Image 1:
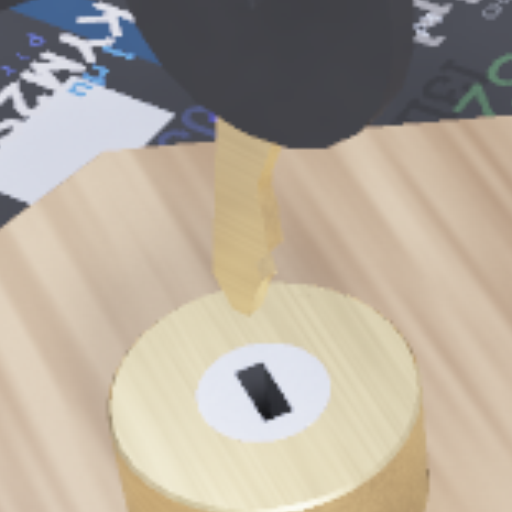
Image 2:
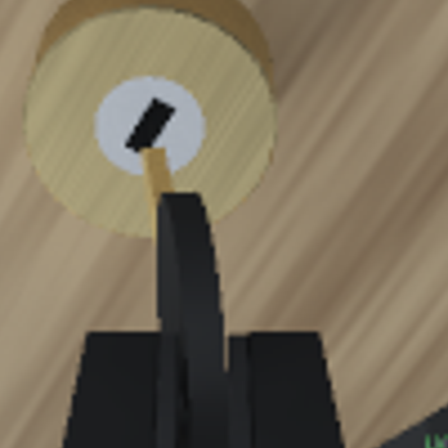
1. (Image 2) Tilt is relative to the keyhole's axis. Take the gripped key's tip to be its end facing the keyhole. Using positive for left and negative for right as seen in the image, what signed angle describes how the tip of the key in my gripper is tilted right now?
8°

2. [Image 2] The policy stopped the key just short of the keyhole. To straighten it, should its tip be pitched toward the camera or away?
Its tip should be pitched away from the camera.

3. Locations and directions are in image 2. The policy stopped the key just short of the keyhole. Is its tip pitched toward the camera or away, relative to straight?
Its tip is pitched toward the camera.

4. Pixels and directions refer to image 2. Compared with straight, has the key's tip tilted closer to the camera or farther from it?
Closer to the camera.

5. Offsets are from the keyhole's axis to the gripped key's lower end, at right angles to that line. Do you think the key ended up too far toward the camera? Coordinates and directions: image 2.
Yes

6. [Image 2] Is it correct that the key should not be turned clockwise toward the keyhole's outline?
No

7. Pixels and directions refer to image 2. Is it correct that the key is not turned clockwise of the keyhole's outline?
Yes
